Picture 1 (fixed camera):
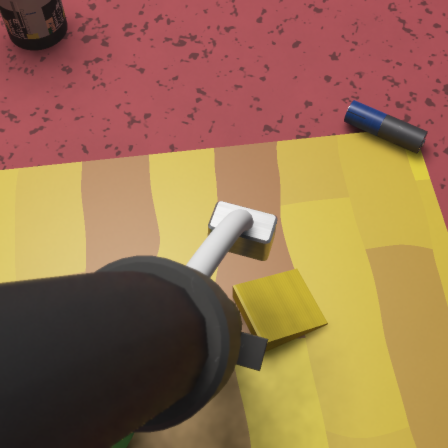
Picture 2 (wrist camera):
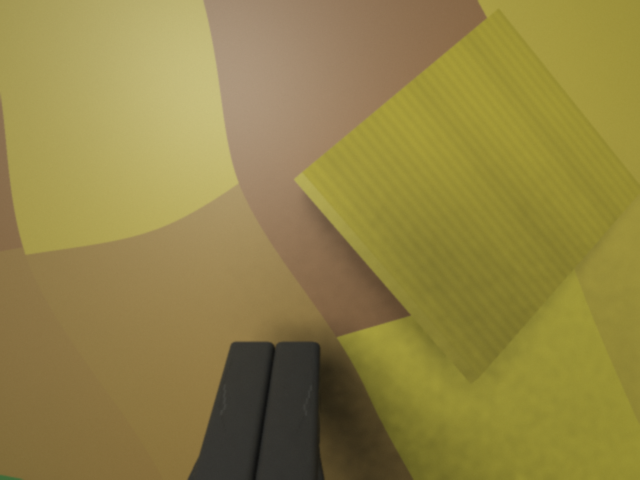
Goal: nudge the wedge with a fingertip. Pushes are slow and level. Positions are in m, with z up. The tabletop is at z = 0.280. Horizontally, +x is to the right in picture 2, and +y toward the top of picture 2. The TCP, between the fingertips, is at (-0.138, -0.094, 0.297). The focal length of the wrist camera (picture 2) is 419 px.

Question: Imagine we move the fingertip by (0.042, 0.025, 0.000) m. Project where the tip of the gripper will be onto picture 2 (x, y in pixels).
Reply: (497, 236)

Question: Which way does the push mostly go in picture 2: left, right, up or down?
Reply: right

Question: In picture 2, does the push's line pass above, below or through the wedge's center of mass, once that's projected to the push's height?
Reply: Below it

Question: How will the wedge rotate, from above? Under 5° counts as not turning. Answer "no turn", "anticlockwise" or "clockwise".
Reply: anticlockwise
